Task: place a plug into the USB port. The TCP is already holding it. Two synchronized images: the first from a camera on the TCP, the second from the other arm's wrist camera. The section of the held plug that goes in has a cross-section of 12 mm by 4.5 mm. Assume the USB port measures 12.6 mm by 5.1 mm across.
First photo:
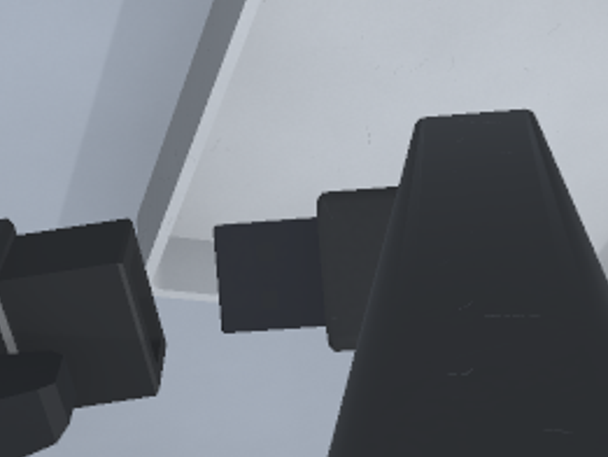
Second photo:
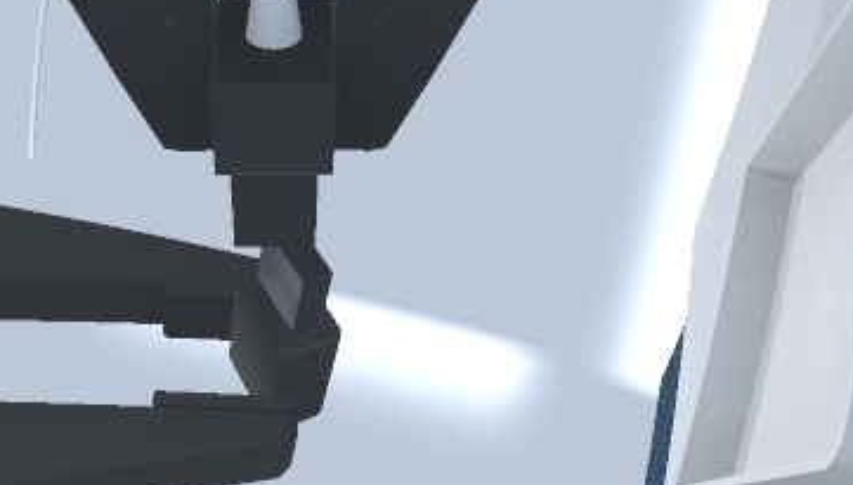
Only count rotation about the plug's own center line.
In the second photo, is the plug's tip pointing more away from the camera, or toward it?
toward

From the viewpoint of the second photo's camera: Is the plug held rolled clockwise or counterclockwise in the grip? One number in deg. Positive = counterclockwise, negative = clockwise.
27

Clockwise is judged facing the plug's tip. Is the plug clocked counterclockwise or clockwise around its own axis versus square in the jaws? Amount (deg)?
27° counterclockwise
